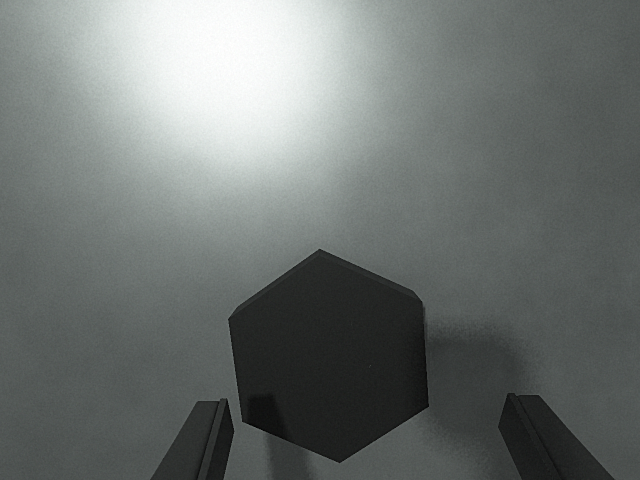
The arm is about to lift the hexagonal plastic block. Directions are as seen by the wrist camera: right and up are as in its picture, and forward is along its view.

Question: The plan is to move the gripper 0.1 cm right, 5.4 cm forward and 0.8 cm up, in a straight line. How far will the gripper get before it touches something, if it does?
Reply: About 2.6 cm
